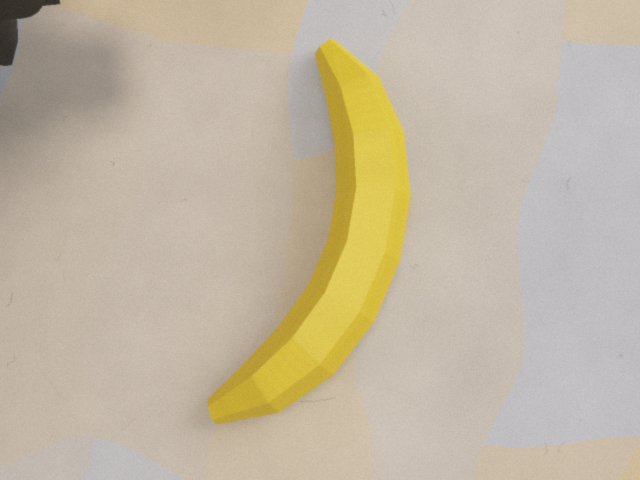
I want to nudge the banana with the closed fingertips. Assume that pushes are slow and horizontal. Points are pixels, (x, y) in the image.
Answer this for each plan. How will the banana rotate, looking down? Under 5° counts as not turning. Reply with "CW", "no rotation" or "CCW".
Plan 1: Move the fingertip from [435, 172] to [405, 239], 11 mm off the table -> no rotation
